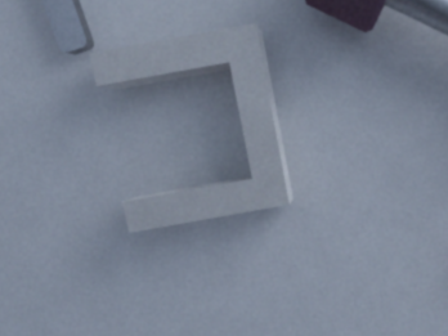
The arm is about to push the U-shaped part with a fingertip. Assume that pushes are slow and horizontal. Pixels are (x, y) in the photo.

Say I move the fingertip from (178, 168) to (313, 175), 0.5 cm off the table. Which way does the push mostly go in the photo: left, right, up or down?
right

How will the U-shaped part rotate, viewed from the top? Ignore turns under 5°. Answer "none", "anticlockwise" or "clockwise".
anticlockwise
